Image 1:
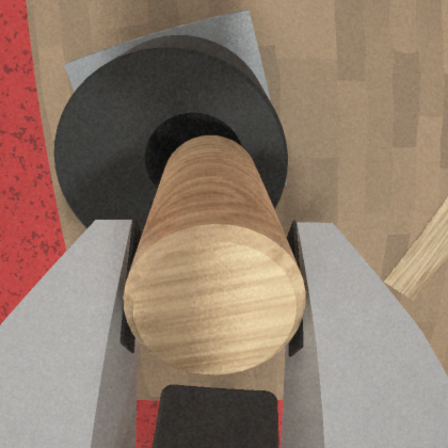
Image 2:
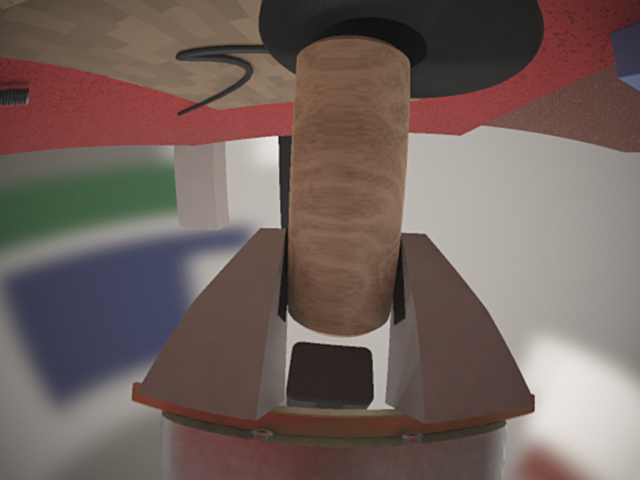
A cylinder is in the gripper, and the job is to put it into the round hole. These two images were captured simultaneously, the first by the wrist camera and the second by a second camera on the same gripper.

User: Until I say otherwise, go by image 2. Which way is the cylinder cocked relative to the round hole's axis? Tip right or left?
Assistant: right
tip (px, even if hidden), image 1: [210, 180]
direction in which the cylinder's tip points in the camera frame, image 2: [0.05, -0.97, -0.23]
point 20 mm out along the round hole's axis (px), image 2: [372, 108]
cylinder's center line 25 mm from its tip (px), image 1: [211, 206]
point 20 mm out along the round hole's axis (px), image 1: [191, 185]
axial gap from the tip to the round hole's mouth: 5.7 mm
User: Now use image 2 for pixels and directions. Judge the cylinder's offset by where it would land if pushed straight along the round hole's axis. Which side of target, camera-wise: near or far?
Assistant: Near.
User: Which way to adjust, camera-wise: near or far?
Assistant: Far.
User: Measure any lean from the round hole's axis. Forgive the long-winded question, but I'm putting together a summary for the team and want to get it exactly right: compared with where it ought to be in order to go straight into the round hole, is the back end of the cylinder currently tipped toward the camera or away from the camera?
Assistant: Away
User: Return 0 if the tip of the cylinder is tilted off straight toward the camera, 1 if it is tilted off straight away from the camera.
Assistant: 0
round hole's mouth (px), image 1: [194, 160]
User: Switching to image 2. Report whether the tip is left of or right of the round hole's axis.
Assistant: left
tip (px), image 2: [353, 56]
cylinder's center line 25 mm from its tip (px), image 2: [350, 140]
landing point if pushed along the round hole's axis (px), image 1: [210, 173]
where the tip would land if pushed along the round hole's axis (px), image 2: [353, 41]
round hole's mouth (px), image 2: [371, 50]
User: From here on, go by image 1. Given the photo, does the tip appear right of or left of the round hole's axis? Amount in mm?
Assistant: 6.0 mm right
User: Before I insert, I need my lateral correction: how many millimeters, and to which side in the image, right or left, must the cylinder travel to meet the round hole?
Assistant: 6.0 mm, left
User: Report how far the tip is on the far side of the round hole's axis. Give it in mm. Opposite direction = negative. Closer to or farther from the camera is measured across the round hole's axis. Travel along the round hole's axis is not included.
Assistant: 4.3
